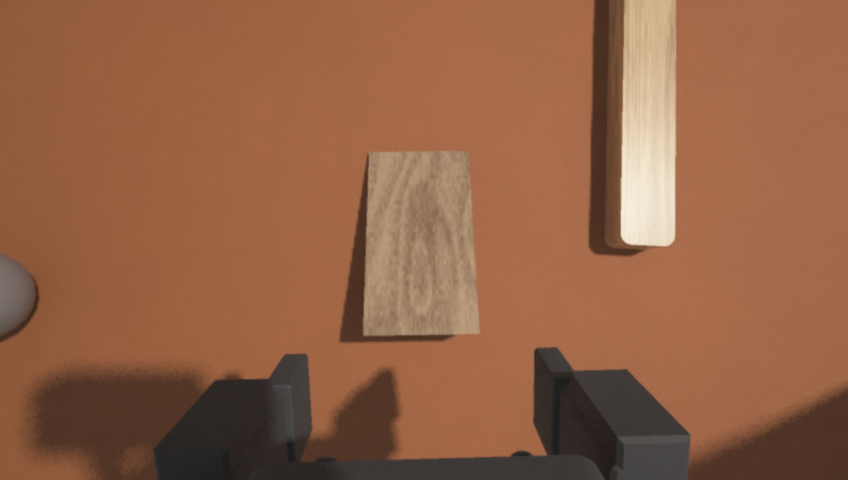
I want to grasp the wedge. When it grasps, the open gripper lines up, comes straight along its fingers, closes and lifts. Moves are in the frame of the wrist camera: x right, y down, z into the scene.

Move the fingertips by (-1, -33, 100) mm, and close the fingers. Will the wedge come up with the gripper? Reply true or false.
true
